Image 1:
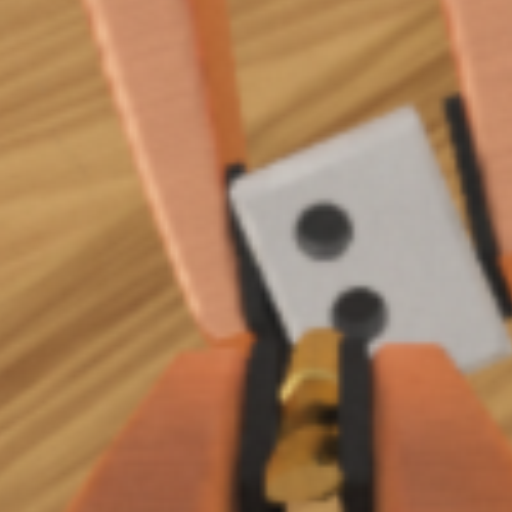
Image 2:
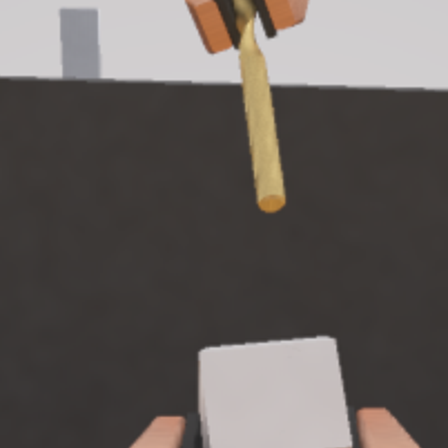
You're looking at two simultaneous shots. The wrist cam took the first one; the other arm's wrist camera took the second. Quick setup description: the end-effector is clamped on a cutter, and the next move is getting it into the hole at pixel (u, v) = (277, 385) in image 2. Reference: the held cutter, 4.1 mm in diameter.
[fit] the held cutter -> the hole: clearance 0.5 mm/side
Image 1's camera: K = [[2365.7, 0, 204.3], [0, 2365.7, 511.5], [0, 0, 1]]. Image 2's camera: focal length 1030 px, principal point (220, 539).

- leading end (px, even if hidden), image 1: (320, 352)
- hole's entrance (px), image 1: (359, 316)
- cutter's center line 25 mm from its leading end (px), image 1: (314, 399)
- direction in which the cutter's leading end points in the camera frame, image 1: [0.06, -0.19, 0.98]
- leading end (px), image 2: (272, 205)
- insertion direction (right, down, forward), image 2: [0.11, 0.95, -0.29]
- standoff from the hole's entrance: 27.9 mm
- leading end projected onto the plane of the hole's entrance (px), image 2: (297, 376)
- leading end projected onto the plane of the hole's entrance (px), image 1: (320, 303)

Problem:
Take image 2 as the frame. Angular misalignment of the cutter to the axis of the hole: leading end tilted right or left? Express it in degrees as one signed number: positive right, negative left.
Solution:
-1

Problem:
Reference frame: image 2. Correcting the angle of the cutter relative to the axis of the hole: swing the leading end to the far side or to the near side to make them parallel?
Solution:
near side

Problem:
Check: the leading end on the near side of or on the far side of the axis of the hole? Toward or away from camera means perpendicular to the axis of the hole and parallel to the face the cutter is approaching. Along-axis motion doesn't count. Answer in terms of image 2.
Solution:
near side

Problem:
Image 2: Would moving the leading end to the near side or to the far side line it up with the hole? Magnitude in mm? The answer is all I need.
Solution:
1.9 mm to the far side

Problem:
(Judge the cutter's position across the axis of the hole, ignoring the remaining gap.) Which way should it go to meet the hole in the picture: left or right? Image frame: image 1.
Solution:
Right

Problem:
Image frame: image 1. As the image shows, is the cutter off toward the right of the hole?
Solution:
No
